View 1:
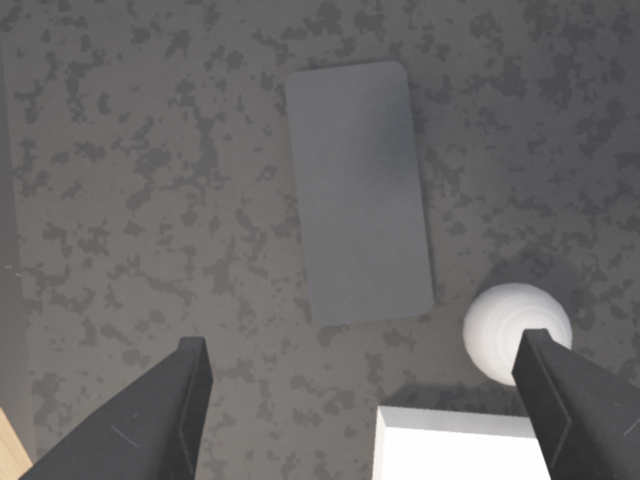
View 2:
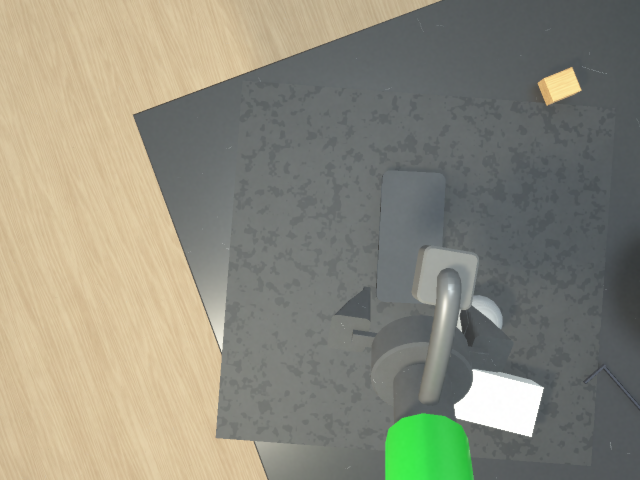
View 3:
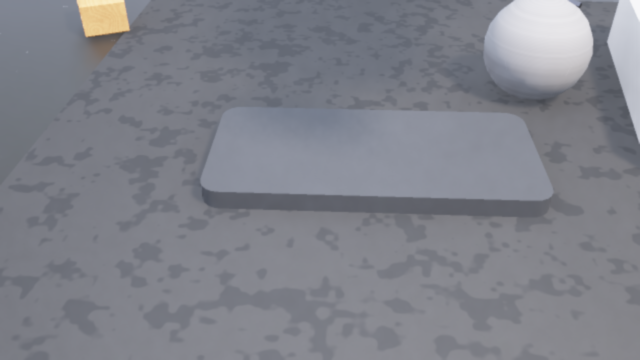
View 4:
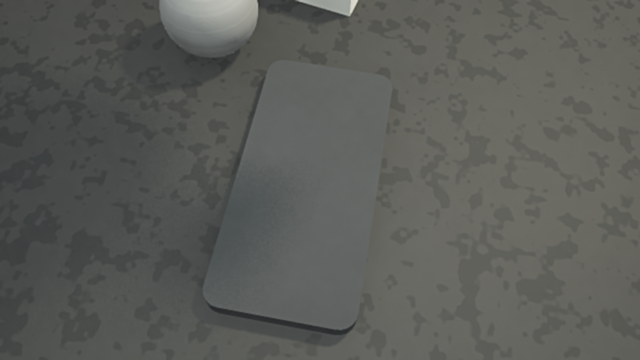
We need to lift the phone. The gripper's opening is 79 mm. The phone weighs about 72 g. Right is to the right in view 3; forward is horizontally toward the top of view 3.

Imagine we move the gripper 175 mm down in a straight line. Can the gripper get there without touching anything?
No
